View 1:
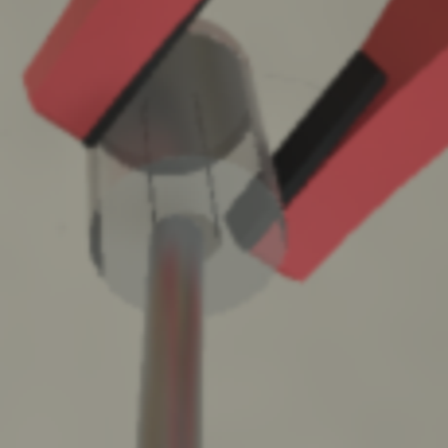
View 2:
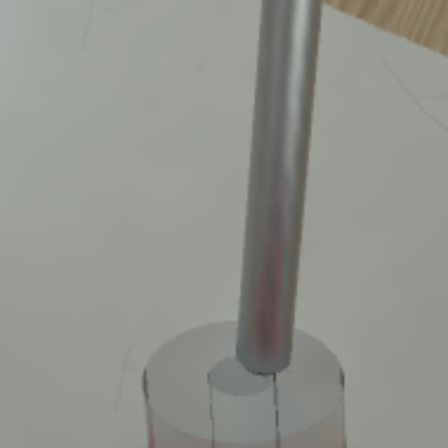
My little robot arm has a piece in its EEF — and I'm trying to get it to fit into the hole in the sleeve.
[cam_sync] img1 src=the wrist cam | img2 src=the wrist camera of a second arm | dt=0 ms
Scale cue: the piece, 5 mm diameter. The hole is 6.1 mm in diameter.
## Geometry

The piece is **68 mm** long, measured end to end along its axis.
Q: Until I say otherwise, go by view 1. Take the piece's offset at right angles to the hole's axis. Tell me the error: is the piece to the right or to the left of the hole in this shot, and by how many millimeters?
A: To the left, 0.9 millimeters

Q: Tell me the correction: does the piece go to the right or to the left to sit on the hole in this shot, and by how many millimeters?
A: To the right, 0.9 millimeters

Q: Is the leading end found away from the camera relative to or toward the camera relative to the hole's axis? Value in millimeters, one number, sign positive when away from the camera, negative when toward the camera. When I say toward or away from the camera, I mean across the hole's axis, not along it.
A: -1.8

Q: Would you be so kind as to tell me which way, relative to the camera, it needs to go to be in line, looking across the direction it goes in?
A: Away from the camera

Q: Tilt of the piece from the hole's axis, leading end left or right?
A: right

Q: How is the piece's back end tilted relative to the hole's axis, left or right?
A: left

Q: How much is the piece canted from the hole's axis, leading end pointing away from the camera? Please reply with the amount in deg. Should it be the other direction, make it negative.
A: 5

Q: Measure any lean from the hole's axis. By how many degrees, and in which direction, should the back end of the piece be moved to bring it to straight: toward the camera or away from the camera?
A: 5°, away from the camera

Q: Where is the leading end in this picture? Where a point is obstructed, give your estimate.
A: (177, 234)

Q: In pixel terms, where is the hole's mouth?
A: (187, 239)

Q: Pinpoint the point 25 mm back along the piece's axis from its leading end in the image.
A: (170, 400)

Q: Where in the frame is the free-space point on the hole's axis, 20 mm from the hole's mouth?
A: (206, 382)

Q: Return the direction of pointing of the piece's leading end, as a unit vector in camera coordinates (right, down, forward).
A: [0.12, -0.36, 0.92]

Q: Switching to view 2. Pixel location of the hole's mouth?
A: (242, 375)

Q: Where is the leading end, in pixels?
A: (262, 363)

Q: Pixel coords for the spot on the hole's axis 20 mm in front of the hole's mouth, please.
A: (229, 172)

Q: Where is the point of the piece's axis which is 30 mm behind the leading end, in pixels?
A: (288, 47)

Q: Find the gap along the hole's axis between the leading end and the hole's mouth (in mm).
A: 1.6 mm

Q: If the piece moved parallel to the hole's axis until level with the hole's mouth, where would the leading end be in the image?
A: (263, 379)

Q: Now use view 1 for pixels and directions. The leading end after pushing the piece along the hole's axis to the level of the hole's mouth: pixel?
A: (175, 224)

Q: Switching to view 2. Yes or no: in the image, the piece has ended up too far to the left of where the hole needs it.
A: No

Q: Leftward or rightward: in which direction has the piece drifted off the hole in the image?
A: Rightward
